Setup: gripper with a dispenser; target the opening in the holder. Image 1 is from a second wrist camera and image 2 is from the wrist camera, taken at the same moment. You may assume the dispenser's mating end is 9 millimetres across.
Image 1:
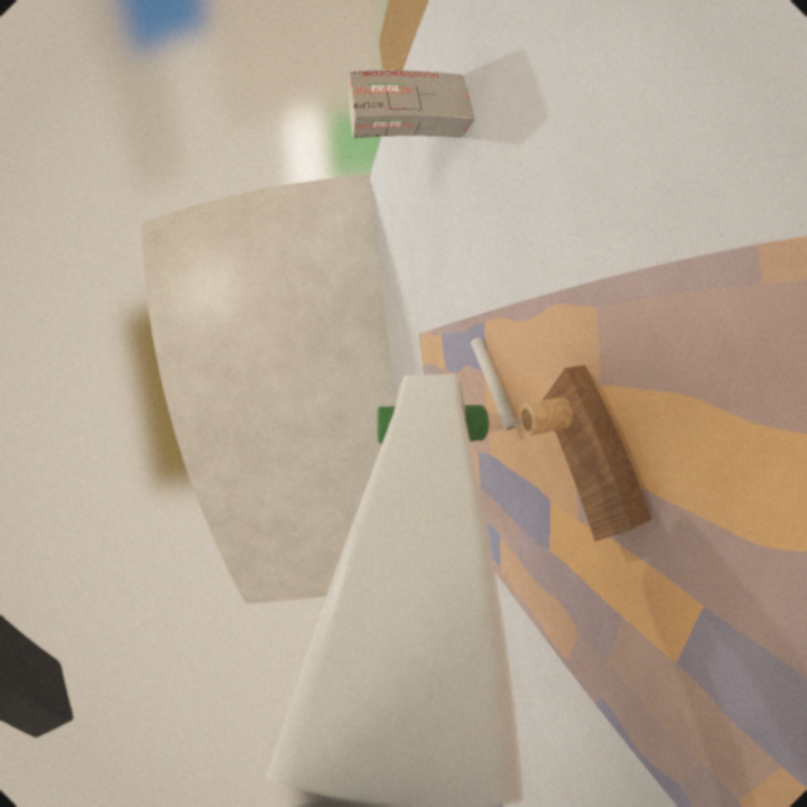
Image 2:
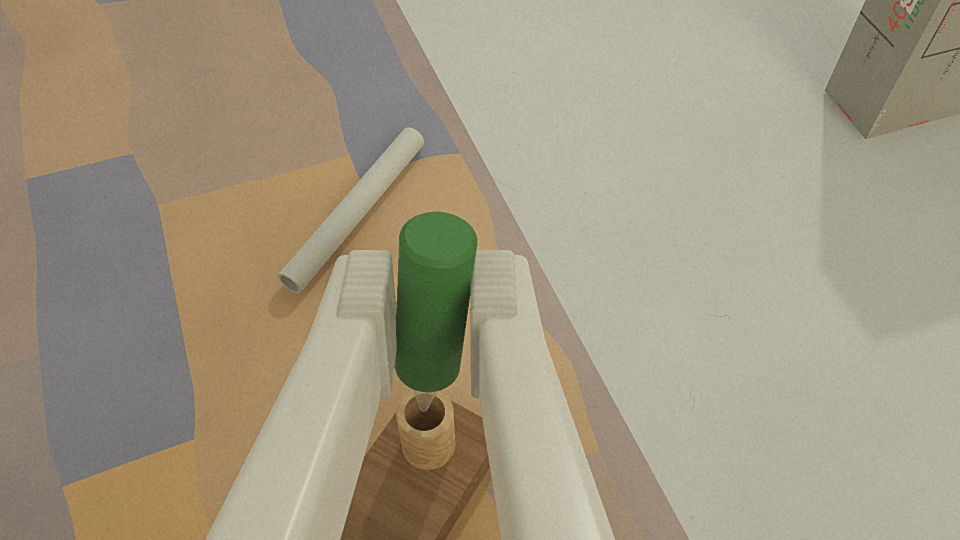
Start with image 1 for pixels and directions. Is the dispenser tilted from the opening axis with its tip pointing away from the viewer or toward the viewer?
Toward
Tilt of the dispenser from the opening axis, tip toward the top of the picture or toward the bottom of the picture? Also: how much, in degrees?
Down, 8.4°
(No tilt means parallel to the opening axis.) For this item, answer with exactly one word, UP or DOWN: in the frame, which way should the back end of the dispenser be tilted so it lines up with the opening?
DOWN
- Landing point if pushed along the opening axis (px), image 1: (526, 420)
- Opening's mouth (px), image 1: (526, 420)
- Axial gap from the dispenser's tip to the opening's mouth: 2 mm
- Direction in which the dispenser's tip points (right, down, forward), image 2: [-0.10, 0.66, 0.74]
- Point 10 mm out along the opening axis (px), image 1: (504, 424)
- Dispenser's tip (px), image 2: (423, 408)
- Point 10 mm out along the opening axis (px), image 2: (422, 392)
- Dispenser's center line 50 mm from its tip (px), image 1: (396, 425)
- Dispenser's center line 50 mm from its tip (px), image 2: (436, 261)
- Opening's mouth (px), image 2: (424, 412)
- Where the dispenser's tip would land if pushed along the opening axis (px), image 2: (424, 412)
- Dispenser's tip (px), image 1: (522, 421)
